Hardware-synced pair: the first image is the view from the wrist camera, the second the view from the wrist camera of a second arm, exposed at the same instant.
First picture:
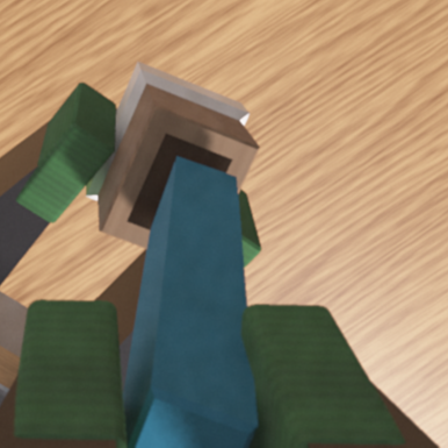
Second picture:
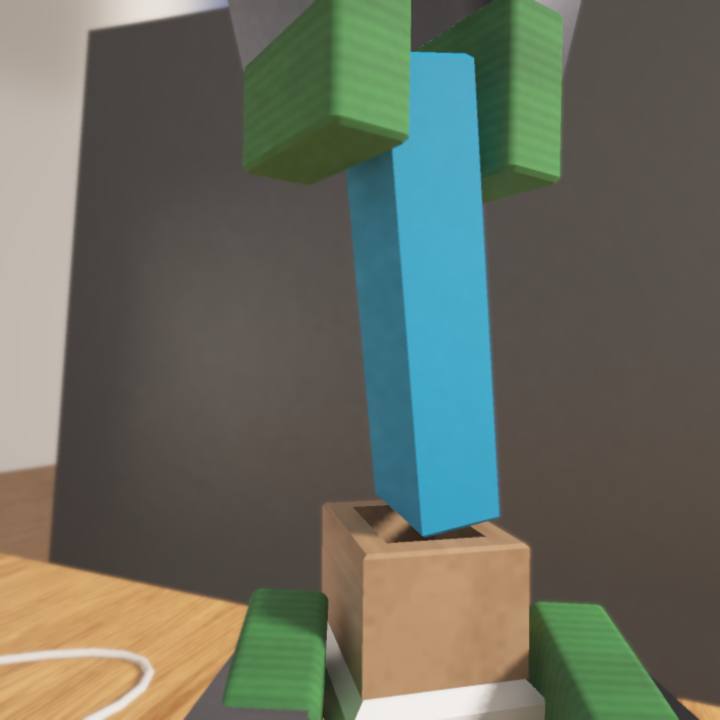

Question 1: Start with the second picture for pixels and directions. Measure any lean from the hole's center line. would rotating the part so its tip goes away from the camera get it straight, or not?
no

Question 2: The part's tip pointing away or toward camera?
away

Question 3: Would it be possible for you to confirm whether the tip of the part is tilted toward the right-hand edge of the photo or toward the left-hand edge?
It is tilted toward the right-hand edge.

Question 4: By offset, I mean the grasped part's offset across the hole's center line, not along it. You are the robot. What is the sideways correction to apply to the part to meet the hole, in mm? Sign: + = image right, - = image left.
-2.3 mm

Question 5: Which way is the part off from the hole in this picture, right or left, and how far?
Right, 2.3 mm

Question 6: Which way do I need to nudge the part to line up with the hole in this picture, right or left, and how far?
Left, 2.3 mm

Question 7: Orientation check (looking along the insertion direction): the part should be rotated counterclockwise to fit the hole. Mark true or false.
False

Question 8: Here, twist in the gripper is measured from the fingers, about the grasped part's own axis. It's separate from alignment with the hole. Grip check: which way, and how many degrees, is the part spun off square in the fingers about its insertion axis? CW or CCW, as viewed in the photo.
CW 15°

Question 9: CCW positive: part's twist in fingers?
-15°

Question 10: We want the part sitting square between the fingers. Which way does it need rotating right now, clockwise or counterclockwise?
It needs rotating counterclockwise, by 15°.
